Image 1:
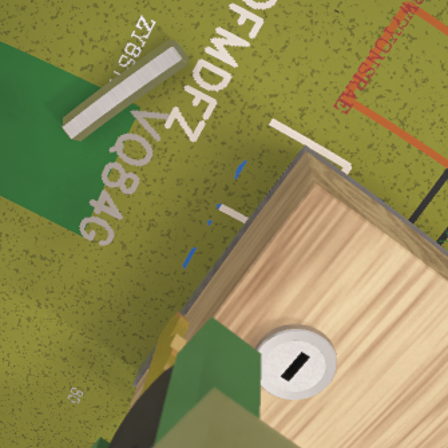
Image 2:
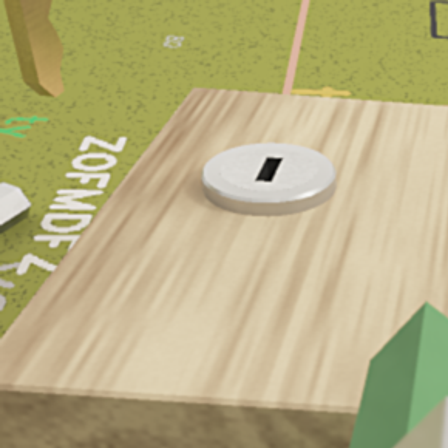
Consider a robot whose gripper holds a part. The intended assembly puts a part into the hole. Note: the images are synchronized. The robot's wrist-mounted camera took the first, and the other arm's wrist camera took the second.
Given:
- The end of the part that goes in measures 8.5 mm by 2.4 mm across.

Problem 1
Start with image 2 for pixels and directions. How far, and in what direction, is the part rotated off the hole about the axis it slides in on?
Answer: 6 degrees clockwise
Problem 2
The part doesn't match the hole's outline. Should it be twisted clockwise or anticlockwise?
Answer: anticlockwise
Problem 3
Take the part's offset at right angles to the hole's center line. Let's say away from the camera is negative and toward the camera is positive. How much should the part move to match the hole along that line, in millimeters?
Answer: +11 mm
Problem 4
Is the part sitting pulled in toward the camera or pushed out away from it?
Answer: Pushed out away from the camera, 11 mm.
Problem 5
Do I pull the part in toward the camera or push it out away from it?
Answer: Pull it in toward the camera, 11 mm.
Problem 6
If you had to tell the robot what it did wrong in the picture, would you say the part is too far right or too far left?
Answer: I'd say it's too far left.
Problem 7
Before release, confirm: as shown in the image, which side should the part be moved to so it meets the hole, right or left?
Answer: Right
